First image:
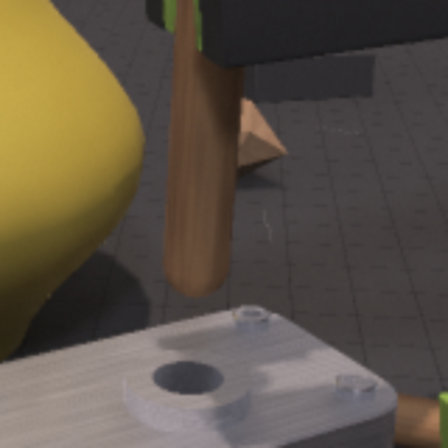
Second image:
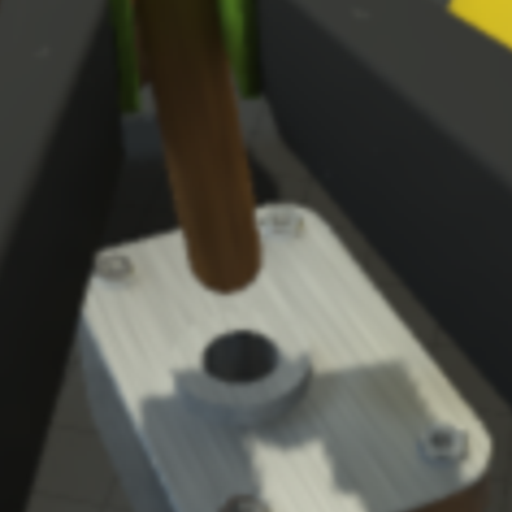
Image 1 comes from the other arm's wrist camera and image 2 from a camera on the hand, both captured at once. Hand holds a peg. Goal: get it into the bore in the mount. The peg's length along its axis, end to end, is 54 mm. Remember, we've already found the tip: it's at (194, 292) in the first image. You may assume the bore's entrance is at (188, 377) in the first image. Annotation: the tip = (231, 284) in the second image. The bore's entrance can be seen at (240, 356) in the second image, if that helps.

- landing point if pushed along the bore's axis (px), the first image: (191, 379)
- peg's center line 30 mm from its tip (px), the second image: (184, 44)
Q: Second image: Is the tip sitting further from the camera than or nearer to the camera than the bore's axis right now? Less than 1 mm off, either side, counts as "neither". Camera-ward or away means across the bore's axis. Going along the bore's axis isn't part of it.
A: neither
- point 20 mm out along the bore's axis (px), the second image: (232, 217)
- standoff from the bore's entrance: 11.2 mm
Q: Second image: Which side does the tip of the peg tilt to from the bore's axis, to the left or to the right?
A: right
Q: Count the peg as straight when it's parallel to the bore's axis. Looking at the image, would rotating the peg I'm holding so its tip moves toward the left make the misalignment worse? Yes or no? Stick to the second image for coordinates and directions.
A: No
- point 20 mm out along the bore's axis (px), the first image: (193, 218)
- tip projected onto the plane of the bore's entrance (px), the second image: (235, 358)
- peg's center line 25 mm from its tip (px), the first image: (207, 85)
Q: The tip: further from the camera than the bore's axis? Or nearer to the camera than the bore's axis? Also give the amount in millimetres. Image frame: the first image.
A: nearer, 0.5 mm
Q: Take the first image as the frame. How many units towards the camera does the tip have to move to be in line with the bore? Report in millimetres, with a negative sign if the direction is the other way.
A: -0.5
